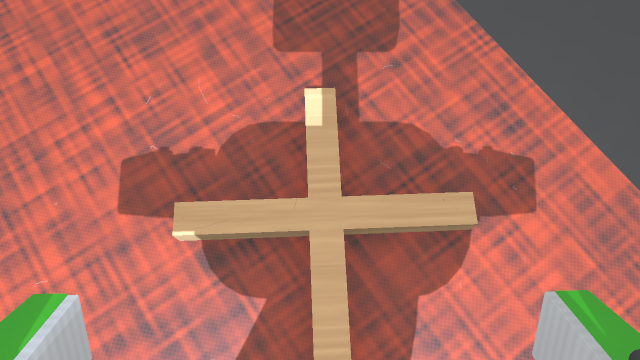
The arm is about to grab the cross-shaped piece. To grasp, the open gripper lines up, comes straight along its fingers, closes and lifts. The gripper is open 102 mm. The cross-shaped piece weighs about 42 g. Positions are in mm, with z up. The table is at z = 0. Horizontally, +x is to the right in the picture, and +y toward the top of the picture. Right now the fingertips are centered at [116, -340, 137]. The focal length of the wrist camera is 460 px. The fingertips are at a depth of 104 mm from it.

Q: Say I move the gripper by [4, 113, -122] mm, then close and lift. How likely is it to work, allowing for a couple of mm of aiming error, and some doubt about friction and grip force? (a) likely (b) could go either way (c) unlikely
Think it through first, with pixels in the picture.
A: Open fingertips: [229, 118] and [412, 118]
Their height above the table: 16 mm
Way in: clear.
The fingers overlap it by 5 mm from their tips.
Width at the pads: 17 mm
Once gripped, the pads press on it head-on.
Weight: about 42 g
Center of mass: [325, 216]
The pads can hold that.
Answer: a

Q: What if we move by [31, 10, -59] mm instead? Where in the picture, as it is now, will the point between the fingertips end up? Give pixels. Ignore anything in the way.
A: [401, 299]

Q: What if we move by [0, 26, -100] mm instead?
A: [313, 271]

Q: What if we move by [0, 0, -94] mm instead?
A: [313, 330]

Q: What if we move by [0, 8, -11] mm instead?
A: [313, 292]

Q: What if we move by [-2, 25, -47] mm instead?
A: [309, 251]
